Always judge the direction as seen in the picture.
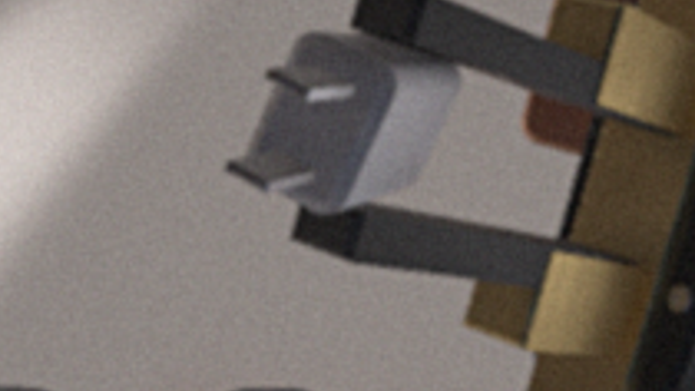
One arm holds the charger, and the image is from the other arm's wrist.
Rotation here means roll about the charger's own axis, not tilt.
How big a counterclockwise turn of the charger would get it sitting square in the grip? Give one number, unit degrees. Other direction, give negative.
+11
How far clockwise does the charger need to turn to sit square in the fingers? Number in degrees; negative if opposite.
-11
